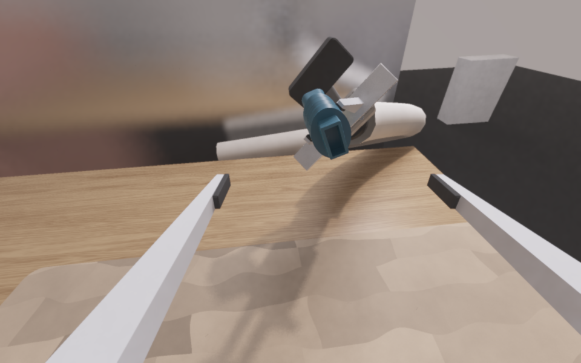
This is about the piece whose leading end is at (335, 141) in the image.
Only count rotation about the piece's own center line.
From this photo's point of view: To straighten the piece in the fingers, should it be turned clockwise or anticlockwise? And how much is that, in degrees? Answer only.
anticlockwise, 29°
